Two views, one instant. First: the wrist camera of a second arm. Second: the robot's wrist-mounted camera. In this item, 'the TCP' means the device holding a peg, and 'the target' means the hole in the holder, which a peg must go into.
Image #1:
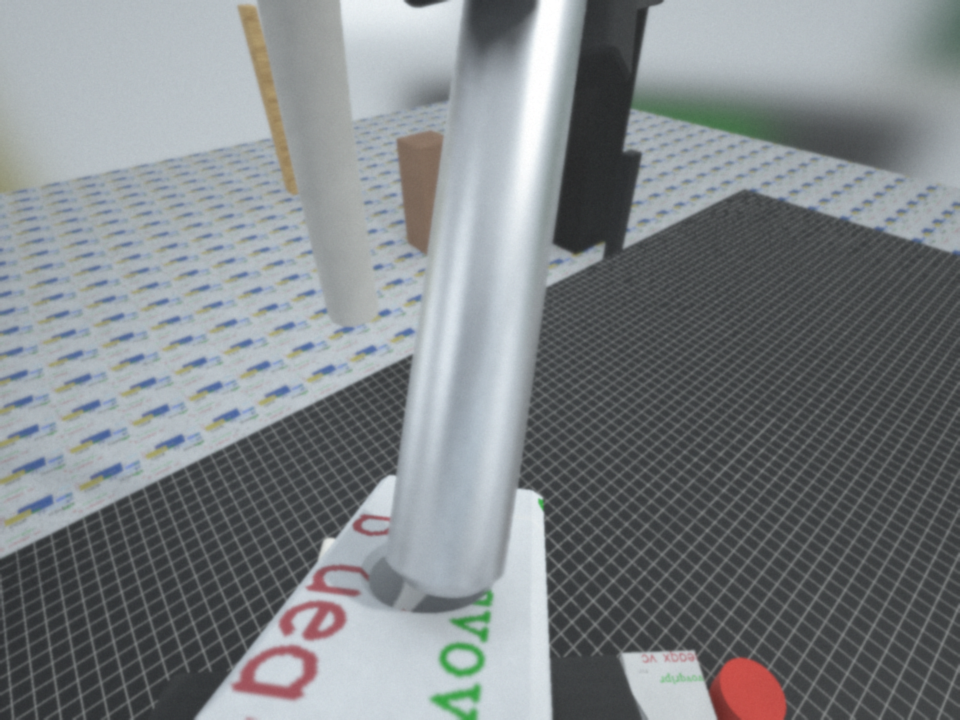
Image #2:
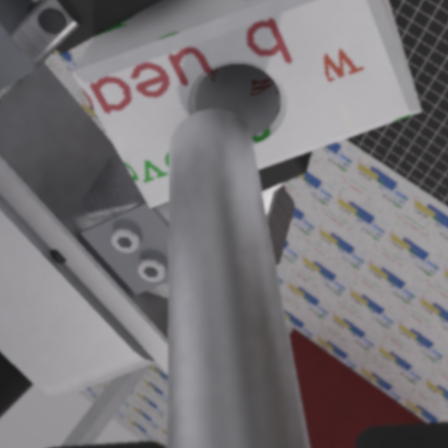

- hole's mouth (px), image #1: (429, 568)
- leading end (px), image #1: (443, 575)
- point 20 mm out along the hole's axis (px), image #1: (438, 392)
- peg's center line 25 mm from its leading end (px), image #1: (478, 326)
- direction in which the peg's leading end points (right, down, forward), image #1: [-0.14, 0.99, 0.01]
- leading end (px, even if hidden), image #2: (210, 138)
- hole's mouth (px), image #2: (237, 104)
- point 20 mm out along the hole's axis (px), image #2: (223, 186)
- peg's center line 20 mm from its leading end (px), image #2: (218, 225)
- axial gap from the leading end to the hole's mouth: 2.7 mm
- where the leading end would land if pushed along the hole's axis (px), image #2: (212, 128)
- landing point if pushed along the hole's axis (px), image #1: (442, 600)

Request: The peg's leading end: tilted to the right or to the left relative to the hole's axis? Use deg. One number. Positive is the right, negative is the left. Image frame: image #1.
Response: -5

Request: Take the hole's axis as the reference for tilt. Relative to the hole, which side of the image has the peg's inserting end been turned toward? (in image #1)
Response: Left

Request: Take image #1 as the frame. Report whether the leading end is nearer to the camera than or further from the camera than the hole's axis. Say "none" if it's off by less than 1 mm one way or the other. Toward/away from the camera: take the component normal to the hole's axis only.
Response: nearer

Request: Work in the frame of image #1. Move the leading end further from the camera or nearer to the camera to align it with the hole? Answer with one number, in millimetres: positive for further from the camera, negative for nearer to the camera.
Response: 5.4

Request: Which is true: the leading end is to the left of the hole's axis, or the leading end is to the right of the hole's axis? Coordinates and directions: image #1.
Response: right

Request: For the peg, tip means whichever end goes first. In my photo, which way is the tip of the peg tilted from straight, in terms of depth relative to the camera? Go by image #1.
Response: Toward the camera
